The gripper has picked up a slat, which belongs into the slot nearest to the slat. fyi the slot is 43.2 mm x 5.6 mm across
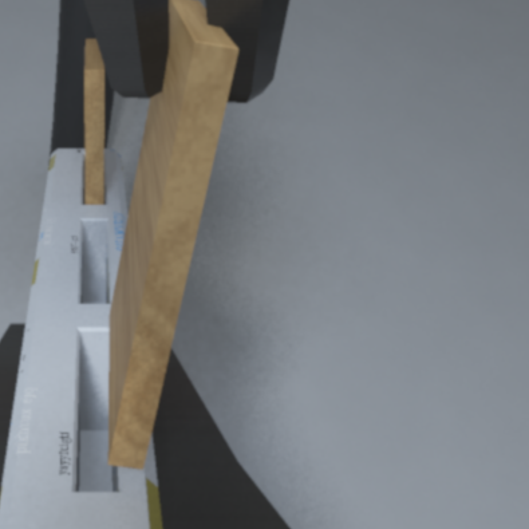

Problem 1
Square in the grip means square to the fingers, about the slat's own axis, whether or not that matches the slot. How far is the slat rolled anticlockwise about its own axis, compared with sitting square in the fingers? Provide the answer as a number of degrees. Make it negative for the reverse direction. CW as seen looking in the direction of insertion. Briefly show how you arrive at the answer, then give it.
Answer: Across its leading end, its midline runs from x=108, y=379 to x=138, y=383
Square in the fingers, that would run from x=110, y=375 to x=136, y=387
So it's rolled about 32° anticlockwise
Answer: 32
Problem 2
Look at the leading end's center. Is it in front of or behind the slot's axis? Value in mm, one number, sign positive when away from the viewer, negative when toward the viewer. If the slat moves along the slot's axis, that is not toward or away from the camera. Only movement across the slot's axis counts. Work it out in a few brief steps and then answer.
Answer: Leading end at x=123, y=381, slot at x=96, y=397
Gap along the axis ≈ 2.5 mm
Pushed straight in, it lands at x=123, y=396
Its miss has a component of 1.4 px away from the viewer
Scale that way ≈ 3.62 px/mm
Offset = 1.4 / 3.62 = 0.4 mm
Answer: 0.4
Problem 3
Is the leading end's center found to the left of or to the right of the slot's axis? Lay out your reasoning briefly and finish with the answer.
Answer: Leading end at x=123, y=381, slot at x=96, y=397
Gap along the axis ≈ 2.5 mm
Pushed straight in, it lands at x=123, y=396
Its miss has a component of 26.8 px to the right
Scale that way ≈ 6.58 px/mm
Offset = 26.8 / 6.58 = 4.1 mm
Answer: right
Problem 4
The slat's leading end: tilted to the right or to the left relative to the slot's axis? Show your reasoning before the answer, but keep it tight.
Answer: Leading end at x=123, y=381
50 mm back along its center line: x=192, y=46
If it were straight, that would be at x=130, y=42
The difference has a component of 62.4 px to the right
At about 7.95 px/mm, that's 62.4 / 7.95 = 7.8 mm
Its tail end leans asin(7.8 / 50) = 9° that way, so its leading end points to the left
Answer: left
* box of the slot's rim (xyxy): [75, 329, 119, 489]
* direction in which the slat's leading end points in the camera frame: [-0.16, 0.90, 0.41]
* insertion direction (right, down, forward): [0.00, 0.90, 0.43]
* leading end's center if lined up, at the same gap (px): x=96, y=382
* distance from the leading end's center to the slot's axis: 4.1 mm
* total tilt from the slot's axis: 9 deg
